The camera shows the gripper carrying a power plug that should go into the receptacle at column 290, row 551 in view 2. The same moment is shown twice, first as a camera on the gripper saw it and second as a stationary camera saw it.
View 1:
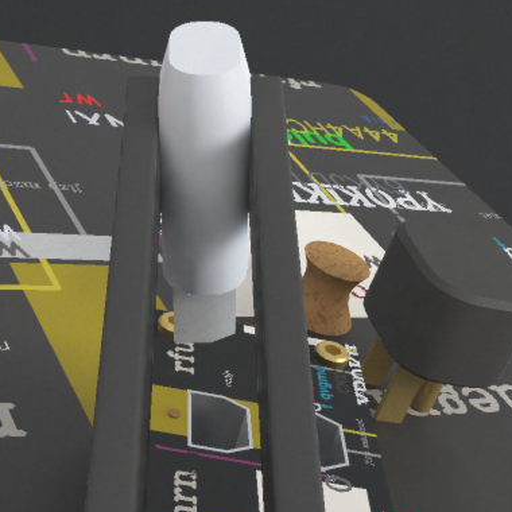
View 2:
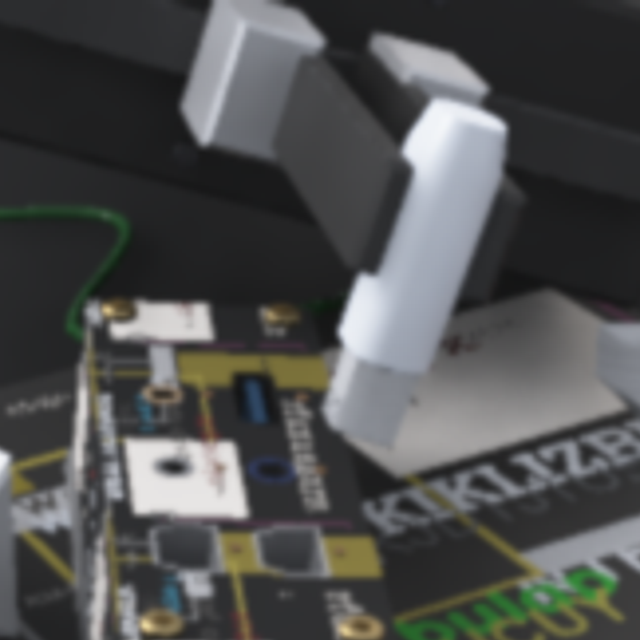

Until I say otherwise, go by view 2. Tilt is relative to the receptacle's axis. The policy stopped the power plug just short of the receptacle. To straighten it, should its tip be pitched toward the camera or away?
Its tip should be pitched away from the camera.
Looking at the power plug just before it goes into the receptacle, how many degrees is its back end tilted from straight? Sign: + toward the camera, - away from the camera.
-12°
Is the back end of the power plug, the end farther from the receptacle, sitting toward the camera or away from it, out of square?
Away from it
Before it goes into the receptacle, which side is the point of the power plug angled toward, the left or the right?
It's angled toward the left.
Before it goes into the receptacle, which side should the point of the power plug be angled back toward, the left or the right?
It should be angled back toward the right.
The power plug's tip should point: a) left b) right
b
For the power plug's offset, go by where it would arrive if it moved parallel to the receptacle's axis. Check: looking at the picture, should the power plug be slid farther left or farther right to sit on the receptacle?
Farther left
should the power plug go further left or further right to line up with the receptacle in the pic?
further left
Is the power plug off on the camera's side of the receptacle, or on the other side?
the other side
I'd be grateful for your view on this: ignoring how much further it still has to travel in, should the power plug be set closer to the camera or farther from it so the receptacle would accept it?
closer
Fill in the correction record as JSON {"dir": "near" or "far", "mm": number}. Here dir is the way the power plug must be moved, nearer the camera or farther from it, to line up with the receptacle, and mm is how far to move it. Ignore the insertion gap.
{"dir": "near", "mm": 3}
